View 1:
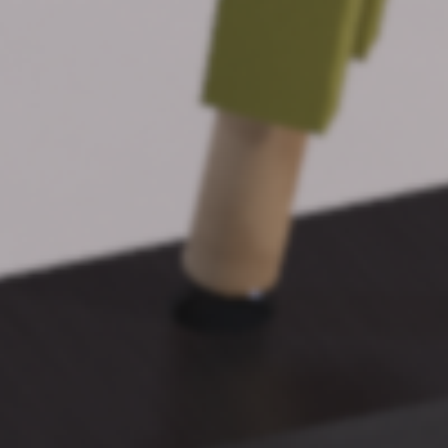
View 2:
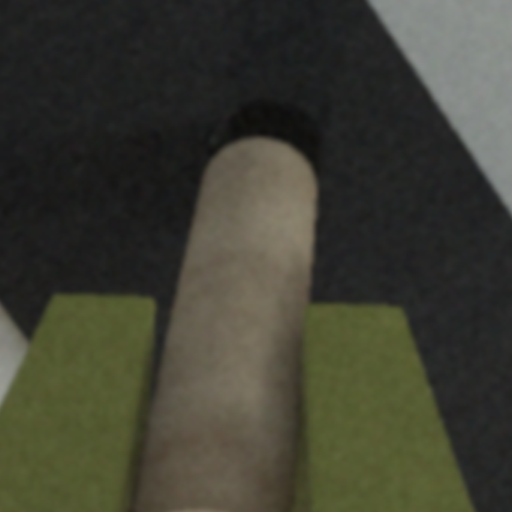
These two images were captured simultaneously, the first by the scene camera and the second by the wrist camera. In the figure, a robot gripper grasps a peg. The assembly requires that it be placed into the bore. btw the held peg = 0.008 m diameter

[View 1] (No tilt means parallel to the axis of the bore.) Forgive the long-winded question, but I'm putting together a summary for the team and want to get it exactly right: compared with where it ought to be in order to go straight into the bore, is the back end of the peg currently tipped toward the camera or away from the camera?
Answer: Toward
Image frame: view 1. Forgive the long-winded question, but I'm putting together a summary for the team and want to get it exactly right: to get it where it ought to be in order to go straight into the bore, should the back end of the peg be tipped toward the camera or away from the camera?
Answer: Away
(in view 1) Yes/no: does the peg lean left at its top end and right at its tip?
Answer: no
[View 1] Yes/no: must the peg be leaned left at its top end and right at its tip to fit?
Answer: yes
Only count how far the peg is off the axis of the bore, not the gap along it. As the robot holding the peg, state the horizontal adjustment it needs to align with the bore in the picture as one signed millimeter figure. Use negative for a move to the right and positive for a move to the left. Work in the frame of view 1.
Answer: +0.7 mm
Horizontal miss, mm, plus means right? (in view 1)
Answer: 0.7 mm
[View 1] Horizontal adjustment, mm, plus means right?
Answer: -0.7 mm
